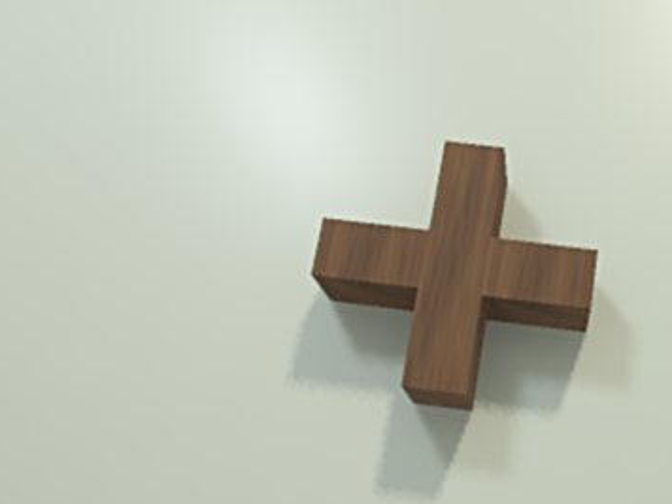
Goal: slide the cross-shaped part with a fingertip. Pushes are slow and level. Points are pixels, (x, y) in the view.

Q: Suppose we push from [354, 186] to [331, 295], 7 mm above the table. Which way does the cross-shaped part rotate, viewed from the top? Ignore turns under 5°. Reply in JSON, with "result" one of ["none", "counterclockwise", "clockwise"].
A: {"result": "counterclockwise"}
